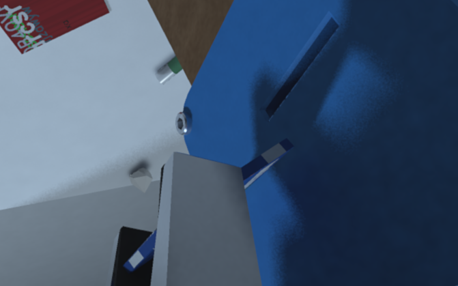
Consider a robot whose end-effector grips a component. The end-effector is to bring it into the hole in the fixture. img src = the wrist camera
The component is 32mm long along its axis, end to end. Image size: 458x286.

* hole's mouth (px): (294, 73)
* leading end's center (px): (257, 172)
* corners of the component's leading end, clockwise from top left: (226, 194), (287, 137), (294, 145), (232, 201)
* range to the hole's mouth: 9.3 cm
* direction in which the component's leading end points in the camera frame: [0.75, -0.39, 0.54]
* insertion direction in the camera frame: [0.92, -0.11, 0.38]
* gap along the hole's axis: 4.2 mm
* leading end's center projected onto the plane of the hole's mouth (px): (273, 170)
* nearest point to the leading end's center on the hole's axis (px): (277, 73)

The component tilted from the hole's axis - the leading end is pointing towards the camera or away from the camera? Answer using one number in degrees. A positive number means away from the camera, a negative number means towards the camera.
13

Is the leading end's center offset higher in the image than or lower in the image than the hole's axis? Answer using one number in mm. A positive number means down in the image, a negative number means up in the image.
19.2

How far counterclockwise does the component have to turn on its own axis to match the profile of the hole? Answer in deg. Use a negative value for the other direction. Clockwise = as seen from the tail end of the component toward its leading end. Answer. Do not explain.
5

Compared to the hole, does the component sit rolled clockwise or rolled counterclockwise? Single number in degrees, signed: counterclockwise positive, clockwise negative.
-5

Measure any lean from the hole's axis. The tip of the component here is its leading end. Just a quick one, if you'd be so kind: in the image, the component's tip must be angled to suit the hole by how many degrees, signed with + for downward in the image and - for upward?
+17°

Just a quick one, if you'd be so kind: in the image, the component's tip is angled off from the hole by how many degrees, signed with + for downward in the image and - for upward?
-17°

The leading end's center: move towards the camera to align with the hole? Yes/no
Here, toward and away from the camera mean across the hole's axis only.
yes
